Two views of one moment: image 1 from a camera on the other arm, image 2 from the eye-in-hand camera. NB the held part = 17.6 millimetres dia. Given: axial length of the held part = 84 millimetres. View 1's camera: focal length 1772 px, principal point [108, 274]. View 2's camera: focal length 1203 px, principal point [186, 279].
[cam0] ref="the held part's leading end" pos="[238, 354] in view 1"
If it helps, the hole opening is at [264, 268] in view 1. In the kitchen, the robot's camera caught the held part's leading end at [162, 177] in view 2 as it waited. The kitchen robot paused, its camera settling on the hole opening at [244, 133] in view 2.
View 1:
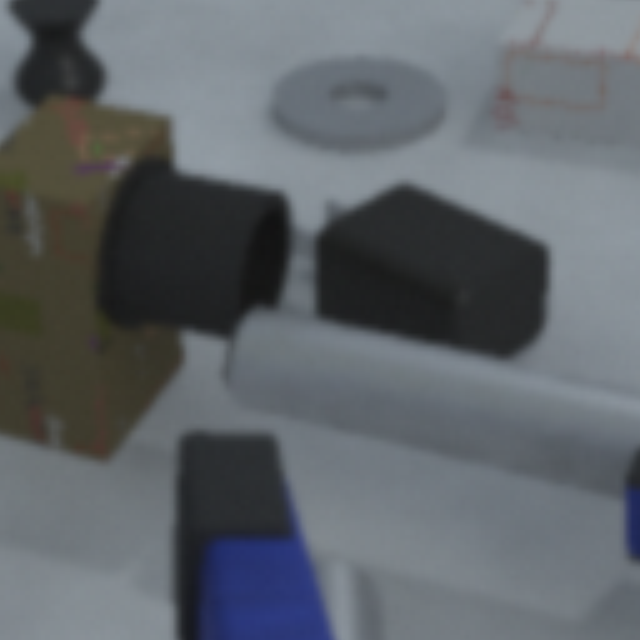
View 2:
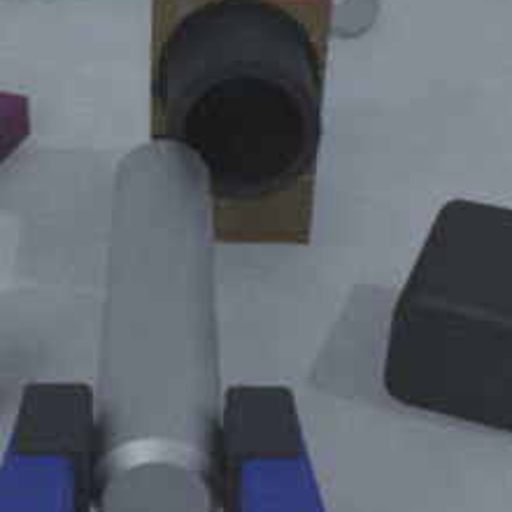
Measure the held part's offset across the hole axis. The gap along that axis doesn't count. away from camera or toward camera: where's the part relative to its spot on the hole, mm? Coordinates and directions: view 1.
toward camera, 7 mm
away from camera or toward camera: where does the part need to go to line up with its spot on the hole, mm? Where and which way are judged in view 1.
away from camera, 7 mm
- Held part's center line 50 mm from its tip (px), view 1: [522, 419]
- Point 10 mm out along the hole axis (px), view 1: [316, 279]
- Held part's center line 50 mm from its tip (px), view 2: [159, 339]
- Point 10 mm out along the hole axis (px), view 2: [246, 159]
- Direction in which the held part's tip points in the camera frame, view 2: [-0.01, -0.55, 0.83]
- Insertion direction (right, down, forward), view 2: [-0.01, -0.55, 0.83]
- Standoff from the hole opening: 1 mm
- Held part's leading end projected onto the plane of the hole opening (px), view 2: [162, 174]
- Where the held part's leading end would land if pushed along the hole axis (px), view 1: [232, 353]
